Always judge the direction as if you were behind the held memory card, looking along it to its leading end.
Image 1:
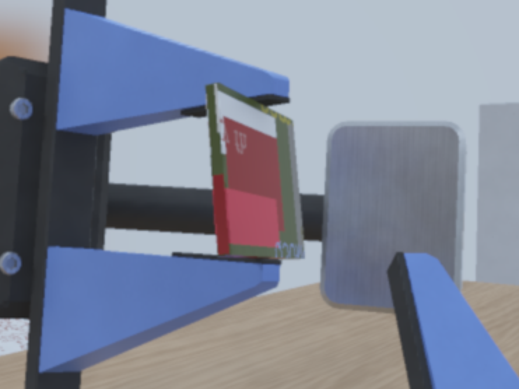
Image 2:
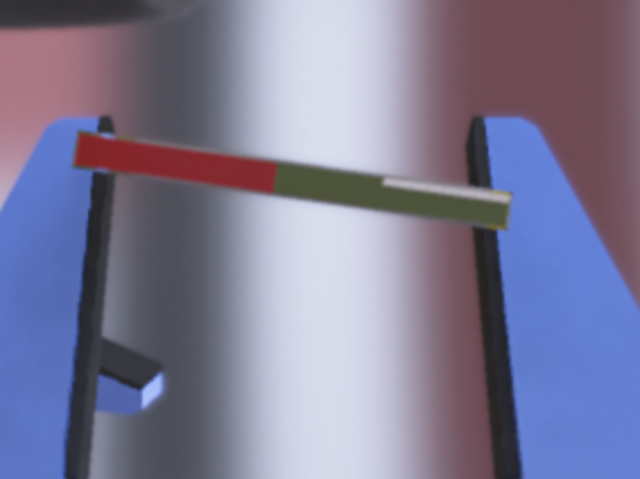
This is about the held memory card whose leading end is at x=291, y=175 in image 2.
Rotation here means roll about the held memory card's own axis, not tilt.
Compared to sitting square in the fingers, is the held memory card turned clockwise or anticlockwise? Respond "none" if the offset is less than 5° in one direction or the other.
Clockwise
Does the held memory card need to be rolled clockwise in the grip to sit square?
No
